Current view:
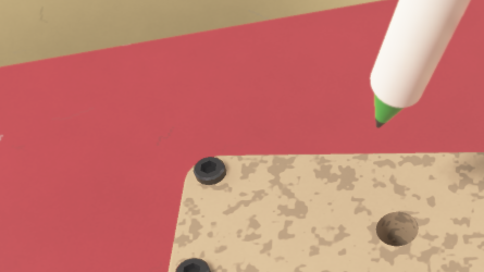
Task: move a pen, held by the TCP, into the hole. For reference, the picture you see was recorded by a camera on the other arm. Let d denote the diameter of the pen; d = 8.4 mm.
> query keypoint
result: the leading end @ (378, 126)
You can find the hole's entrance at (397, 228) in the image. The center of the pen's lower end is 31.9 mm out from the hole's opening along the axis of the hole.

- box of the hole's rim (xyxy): [376, 211, 418, 246]

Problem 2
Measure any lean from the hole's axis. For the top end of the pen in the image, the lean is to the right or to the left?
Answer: right

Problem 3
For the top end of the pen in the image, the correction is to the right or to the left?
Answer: left
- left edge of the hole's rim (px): (376, 230)

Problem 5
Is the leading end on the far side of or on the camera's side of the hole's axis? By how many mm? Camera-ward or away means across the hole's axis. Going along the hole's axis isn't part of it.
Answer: 1.0 mm to the camera's side

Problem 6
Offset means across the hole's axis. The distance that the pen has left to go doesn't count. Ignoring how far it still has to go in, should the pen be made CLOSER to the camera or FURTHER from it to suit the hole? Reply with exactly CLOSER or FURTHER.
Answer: FURTHER

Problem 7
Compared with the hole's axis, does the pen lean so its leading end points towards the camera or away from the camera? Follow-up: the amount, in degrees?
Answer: 15° away

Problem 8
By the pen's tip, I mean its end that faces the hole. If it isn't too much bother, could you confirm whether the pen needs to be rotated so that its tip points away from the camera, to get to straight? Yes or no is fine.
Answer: No
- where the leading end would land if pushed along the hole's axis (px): (388, 233)
